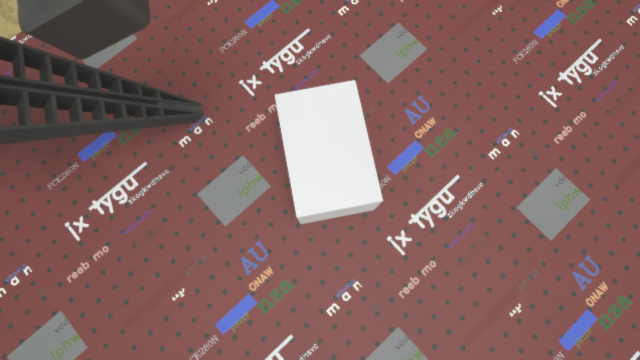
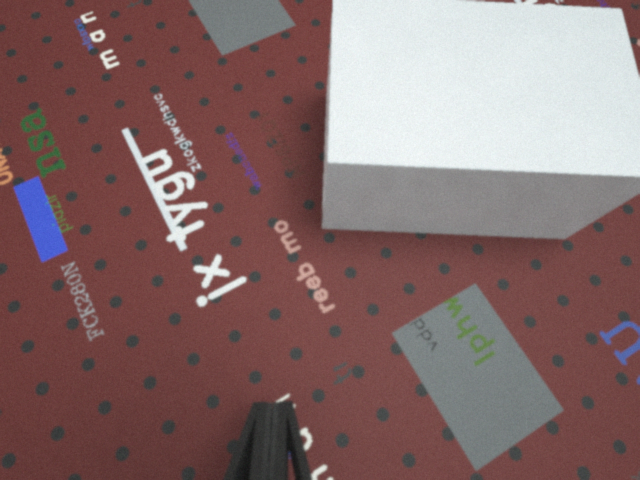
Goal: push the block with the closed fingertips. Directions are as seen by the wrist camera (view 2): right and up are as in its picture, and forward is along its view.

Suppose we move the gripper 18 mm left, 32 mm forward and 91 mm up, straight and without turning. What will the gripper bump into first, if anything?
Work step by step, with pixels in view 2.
Path of the gripper's tip: (274, 419) to (229, 87)
Height above the table: 13 mm to 13 mm
Nothing is in the way.
Answer: Nothing

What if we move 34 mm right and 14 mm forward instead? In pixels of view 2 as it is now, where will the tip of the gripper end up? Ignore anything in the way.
(402, 398)
